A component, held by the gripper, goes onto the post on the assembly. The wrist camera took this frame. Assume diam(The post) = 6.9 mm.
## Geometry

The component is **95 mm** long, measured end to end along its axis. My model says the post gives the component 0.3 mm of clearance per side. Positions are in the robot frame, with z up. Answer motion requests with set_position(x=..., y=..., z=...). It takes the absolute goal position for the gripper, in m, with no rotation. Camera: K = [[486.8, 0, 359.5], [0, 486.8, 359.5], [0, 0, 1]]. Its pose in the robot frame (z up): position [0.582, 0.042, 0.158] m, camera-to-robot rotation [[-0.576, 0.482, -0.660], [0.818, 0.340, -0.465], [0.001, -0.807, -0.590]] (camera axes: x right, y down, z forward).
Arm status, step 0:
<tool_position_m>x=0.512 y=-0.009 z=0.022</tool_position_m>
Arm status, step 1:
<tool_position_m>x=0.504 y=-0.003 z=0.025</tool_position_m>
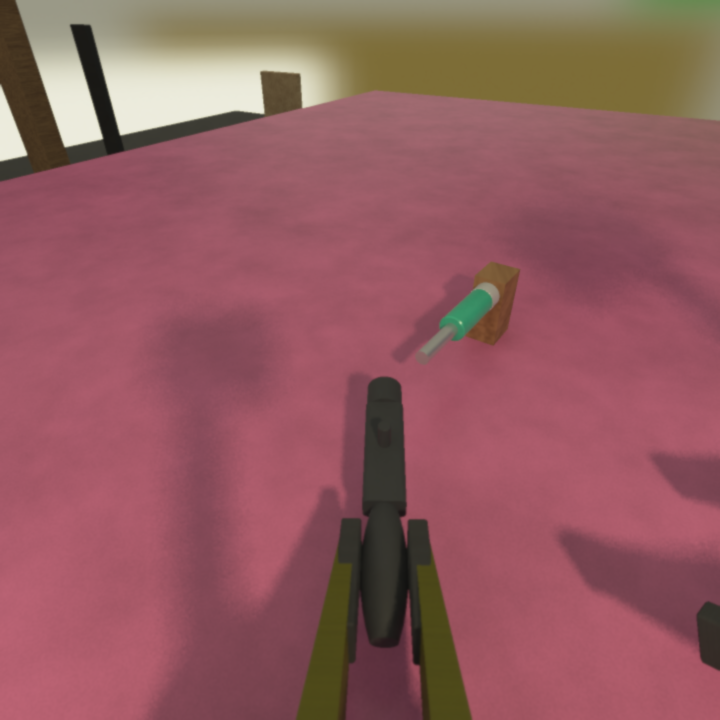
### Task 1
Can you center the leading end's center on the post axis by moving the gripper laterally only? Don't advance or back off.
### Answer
set_position(x=0.504, y=-0.001, z=0.025)
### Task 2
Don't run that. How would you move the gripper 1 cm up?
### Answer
set_position(x=0.504, y=-0.003, z=0.035)
